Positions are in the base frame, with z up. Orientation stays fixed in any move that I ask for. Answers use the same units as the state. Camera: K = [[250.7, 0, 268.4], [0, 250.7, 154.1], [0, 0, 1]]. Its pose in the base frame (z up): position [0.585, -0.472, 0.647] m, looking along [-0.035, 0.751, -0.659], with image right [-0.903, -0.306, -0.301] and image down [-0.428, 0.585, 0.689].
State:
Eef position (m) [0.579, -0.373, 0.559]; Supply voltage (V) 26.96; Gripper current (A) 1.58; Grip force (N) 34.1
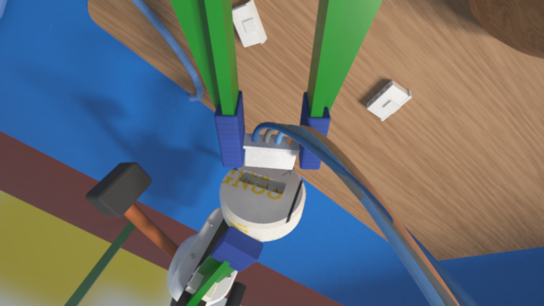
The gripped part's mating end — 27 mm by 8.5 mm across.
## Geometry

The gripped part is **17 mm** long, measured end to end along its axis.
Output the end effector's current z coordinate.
0.559 m

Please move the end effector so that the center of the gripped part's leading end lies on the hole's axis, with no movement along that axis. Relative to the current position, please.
[0.002, 0.000, 0.005]
